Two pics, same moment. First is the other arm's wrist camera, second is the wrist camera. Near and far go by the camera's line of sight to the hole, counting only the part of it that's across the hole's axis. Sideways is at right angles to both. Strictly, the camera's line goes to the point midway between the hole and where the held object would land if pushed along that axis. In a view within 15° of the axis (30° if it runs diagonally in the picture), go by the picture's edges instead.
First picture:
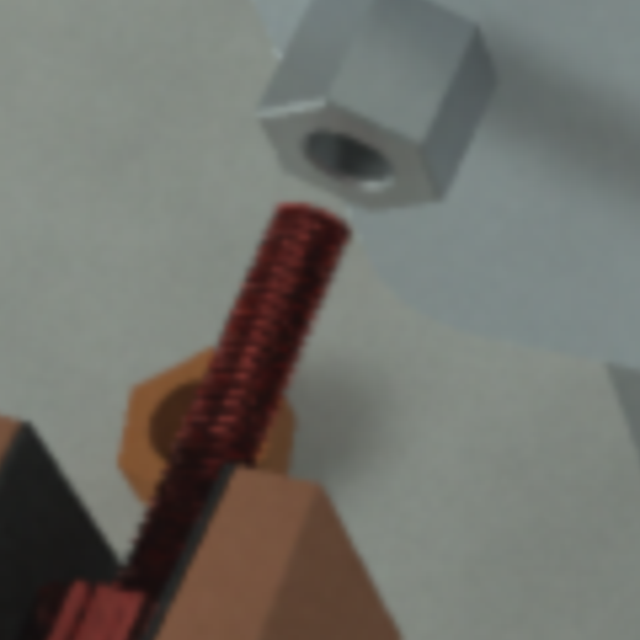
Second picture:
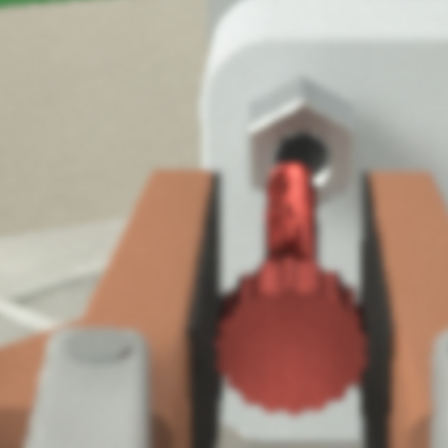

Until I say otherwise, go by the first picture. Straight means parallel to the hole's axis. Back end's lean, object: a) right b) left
a
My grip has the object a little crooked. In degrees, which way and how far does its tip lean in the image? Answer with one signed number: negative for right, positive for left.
3°
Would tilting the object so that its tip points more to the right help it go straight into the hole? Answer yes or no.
yes
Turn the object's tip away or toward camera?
away
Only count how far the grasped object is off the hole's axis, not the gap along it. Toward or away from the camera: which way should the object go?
Toward the camera
